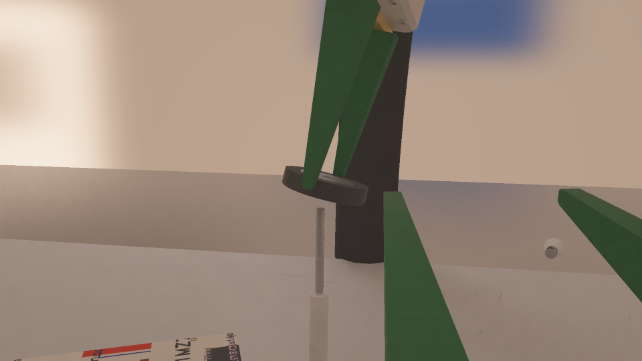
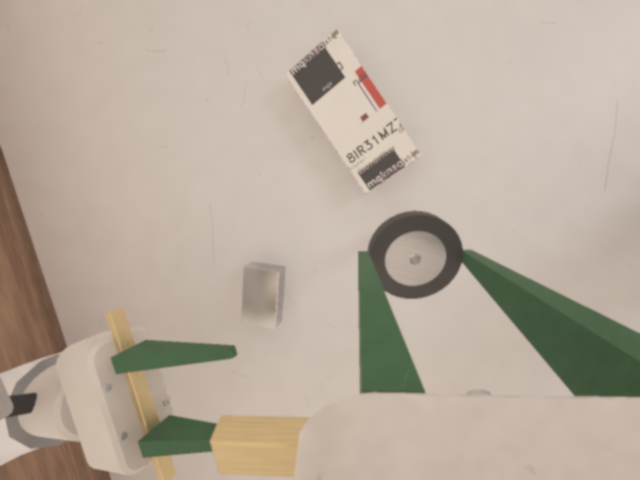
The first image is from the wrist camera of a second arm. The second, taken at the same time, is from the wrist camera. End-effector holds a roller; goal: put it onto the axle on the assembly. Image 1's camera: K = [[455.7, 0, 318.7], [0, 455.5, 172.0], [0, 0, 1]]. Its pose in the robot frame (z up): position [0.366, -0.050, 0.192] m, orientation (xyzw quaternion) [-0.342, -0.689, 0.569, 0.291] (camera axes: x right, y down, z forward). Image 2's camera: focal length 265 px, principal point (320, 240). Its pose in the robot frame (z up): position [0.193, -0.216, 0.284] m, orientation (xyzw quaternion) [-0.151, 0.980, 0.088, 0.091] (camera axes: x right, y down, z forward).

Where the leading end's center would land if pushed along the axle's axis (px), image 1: (322, 208)
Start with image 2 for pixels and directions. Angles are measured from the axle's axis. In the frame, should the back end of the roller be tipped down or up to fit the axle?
up
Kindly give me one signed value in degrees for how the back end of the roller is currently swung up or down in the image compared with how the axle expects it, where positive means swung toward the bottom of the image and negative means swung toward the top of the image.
+12°
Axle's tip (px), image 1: (320, 208)
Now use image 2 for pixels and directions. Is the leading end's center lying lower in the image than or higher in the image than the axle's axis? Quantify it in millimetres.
2 mm lower
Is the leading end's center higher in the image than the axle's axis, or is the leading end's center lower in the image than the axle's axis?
Lower
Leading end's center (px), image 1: (322, 193)
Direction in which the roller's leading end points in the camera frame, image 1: [-0.25, 0.96, 0.11]
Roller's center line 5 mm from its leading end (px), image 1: (325, 184)
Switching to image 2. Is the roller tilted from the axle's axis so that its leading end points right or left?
Left
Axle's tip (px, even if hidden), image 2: (409, 246)
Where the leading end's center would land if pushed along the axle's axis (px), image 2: (408, 249)
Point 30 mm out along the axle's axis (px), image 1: (321, 155)
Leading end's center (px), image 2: (410, 252)
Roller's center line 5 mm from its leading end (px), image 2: (413, 256)
